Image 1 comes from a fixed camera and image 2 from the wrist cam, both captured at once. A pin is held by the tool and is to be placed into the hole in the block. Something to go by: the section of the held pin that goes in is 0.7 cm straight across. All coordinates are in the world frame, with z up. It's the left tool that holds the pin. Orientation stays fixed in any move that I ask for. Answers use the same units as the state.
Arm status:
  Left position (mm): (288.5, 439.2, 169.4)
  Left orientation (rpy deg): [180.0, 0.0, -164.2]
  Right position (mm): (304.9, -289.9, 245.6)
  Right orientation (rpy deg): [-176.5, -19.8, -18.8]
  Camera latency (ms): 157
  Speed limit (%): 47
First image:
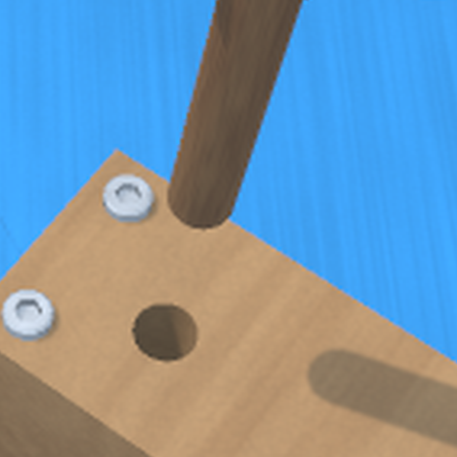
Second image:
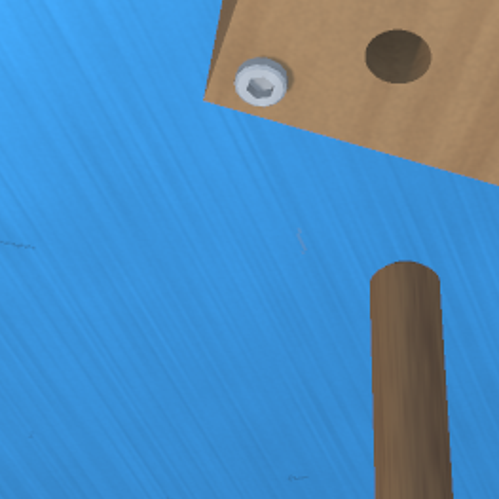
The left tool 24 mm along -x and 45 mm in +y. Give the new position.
(264.5, 484.2, 169.4)

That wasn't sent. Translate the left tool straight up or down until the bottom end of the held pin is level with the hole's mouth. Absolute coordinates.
(288.5, 439.2, 136.2)
